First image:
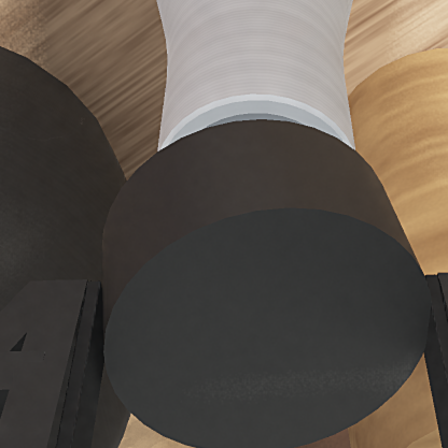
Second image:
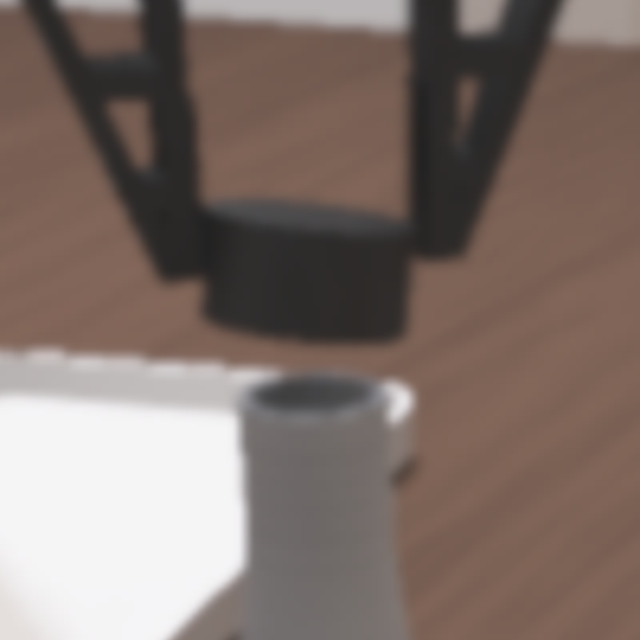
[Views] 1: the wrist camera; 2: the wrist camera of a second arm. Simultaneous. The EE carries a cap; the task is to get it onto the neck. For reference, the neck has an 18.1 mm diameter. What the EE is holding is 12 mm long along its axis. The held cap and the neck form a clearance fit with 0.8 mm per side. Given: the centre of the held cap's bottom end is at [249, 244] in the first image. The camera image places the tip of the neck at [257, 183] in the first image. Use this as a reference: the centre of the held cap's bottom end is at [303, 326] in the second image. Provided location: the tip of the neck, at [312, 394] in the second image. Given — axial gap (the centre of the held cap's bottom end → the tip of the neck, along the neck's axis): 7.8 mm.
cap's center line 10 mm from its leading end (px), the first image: [268, 325]
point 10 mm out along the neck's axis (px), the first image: [258, 259]
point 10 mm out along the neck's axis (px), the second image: [308, 305]
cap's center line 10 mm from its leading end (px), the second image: [310, 233]
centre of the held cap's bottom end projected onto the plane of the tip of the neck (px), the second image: [306, 395]
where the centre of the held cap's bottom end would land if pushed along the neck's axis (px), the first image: [249, 185]
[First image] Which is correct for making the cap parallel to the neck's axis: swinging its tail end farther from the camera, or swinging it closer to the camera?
farther
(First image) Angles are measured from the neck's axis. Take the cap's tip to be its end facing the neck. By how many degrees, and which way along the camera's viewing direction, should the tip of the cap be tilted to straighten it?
4.3° toward the camera
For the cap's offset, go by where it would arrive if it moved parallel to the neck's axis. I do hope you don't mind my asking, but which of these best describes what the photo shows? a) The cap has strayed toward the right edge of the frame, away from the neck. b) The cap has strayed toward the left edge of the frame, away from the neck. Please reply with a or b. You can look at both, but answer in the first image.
b
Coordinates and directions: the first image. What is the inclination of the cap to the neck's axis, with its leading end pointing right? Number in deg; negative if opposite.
-8.0
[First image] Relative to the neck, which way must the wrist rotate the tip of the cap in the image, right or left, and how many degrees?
Right, 8.0 degrees
